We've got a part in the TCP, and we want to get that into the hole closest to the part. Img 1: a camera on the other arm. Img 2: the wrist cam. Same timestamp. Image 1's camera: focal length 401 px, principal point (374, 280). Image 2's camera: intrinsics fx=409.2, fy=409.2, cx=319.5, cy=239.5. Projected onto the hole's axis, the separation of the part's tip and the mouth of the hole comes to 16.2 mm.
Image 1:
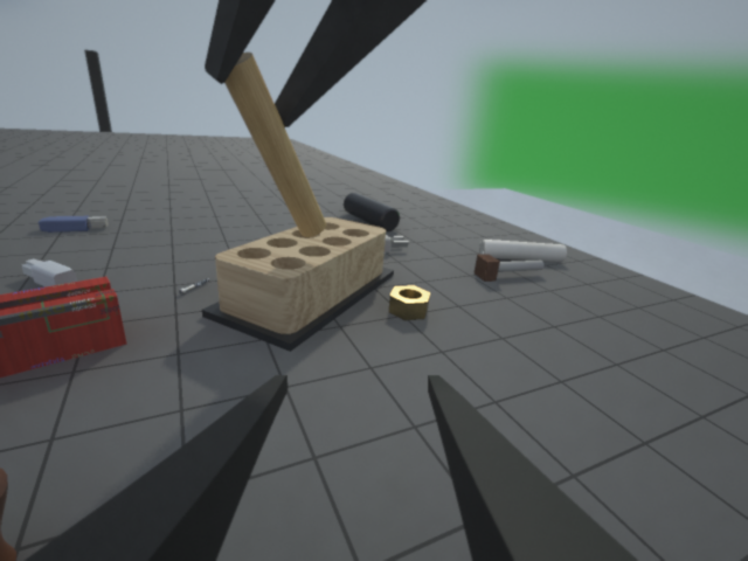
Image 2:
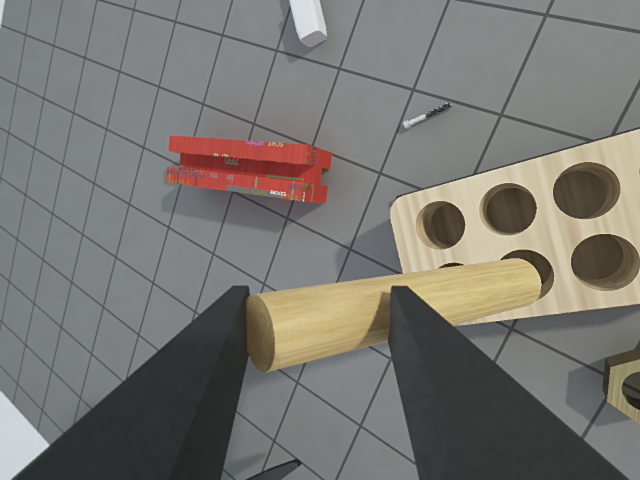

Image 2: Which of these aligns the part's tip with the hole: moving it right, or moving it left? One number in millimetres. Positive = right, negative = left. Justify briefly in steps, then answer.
Leading end at (517, 282), hole at (523, 275)
Gap along the axis ≈ 16.2 mm
Pushed straight in, it lands at (518, 276)
Its miss has a component of 5.2 px left
Scale that way ≈ 2.84 px/mm
Offset = 5.2 / 2.84 = 1.8 mm
So: 1.8
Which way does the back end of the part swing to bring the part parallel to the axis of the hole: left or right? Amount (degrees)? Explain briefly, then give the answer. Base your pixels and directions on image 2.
Leading end at (517, 282)
50 mm back along its center line: (418, 301)
If it were straight, that would be at (510, 310)
The difference has a component of 95.7 px left
At about 3.87 px/mm, that's 95.7 / 3.87 = 24.7 mm
Its back end leans asin(24.7 / 50) = 30° that way, so its leading end points right
So: Right, 30°
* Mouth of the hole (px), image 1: (314, 251)
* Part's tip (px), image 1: (313, 227)
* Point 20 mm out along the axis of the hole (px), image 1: (315, 221)
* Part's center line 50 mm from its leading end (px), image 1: (280, 158)
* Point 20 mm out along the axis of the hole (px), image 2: (522, 283)
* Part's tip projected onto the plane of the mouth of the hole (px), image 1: (313, 251)
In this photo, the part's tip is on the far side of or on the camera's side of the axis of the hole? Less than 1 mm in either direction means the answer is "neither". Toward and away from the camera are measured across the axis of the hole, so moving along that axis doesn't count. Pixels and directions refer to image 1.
Camera's side
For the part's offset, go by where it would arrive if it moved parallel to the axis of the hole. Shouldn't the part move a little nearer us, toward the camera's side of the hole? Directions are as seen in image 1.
No
